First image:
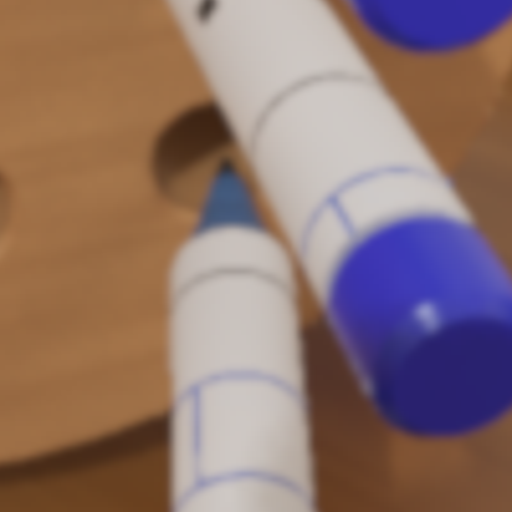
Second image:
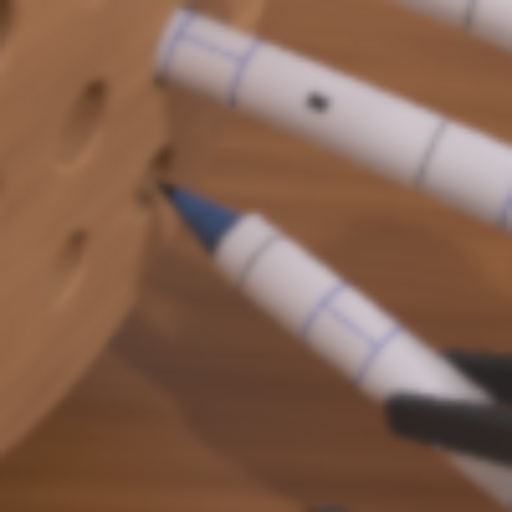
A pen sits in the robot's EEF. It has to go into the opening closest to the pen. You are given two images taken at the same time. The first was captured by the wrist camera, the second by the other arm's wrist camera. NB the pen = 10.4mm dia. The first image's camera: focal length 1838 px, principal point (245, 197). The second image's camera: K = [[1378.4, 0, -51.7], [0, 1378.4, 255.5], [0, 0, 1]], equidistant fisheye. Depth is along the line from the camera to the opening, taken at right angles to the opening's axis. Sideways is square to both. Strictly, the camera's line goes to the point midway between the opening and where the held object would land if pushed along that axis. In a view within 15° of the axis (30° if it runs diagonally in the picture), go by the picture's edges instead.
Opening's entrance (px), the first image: (217, 162)
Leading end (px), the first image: (226, 161)
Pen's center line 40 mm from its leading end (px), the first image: (241, 473)
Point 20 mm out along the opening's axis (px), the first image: (273, 279)
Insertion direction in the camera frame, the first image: [-0.25, -0.52, 0.82]
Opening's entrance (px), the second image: (153, 184)
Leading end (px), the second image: (157, 182)
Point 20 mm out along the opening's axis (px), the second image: (267, 237)
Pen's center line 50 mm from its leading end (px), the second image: (407, 378)
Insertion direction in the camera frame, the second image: [-0.81, -0.41, 0.42]
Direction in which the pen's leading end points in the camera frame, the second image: [-0.65, -0.58, 0.49]
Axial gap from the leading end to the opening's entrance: 0 mm
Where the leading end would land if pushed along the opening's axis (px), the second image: (156, 182)
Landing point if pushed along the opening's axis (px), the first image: (225, 159)
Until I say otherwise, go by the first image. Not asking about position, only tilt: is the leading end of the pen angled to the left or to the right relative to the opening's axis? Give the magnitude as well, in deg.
Right, 13.6°
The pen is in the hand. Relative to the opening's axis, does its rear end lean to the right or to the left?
Left
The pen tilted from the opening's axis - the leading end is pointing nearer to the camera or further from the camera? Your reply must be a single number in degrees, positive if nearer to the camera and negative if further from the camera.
+1.0
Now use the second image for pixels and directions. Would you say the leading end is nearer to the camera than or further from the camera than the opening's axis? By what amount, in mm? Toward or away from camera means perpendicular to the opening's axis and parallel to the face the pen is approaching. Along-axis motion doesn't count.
Further, 1 mm
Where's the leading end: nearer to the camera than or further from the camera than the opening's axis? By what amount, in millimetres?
Further, 1 mm
